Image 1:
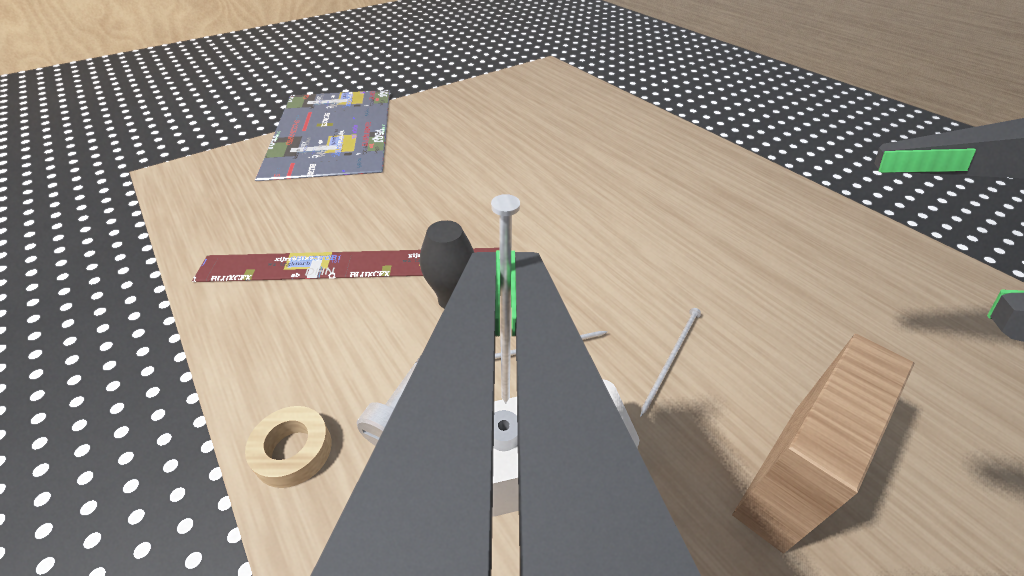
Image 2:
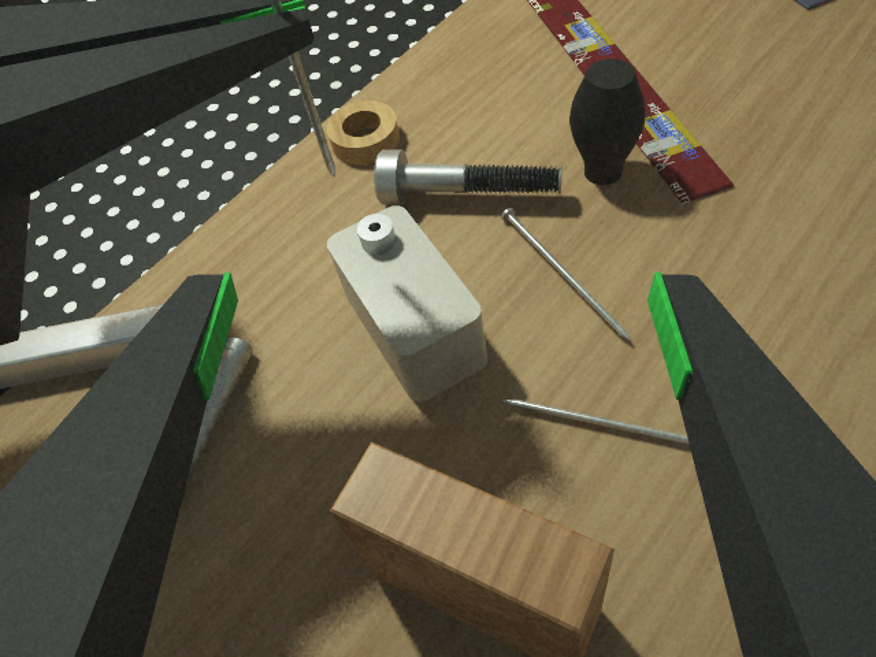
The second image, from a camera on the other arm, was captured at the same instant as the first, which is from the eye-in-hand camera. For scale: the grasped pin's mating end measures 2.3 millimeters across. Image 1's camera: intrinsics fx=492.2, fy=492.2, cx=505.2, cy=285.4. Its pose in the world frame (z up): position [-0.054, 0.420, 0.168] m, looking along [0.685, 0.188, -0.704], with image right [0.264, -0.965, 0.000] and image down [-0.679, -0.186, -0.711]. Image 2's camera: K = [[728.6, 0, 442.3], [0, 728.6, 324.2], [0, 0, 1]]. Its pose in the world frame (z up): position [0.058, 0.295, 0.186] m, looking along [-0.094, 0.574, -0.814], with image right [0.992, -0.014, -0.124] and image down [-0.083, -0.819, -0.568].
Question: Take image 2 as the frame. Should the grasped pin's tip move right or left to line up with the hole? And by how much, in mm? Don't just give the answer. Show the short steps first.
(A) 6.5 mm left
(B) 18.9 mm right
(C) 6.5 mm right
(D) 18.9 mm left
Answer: Tip at (334, 177), hole at (374, 227)
Gap along the axis ≈ 22.8 mm
Pushed straight in, it lands at (353, 234)
Its miss has a component of 22.4 px left
Scale that way ≈ 3.43 px/mm
Offset = 22.4 / 3.43 = 6.5 mm
So: C
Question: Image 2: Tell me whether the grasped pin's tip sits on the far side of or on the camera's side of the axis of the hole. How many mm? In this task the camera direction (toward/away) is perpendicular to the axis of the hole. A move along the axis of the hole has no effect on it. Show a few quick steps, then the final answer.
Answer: Image 2: tip at (334, 177), hole at (374, 227)
Image 1: tip at (505, 403), hole at (503, 425)
Let g be the gap along the axis, d the offset away from image 2's camera, and s the offset to the right in image 2
s ≈ -6.5 mm
In image 2 it looks 15.4 mm out along the axis: 0.7 g + 0.72 d + 0.02 s = 15.4
In image 1 it looks 0.5 mm across the axis (right is positive): -1.0 d = 0.5
Solving: g = 22.7 mm, d = -0.5 mm
So: camera's side, 0.5 mm
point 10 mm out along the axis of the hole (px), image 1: (503, 407)
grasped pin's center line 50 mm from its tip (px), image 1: (505, 262)
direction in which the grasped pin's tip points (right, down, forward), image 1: [0.00, 0.71, 0.70]
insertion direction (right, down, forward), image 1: [0.00, 0.71, 0.70]
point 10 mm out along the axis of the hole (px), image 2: (367, 202)
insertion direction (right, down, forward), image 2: [0.12, 0.57, 0.81]
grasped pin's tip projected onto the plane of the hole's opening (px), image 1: (505, 445)
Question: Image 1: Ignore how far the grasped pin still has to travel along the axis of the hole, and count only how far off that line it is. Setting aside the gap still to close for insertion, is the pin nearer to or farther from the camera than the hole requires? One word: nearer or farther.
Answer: nearer
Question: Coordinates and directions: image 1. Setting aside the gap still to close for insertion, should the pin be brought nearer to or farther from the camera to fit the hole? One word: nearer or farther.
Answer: farther
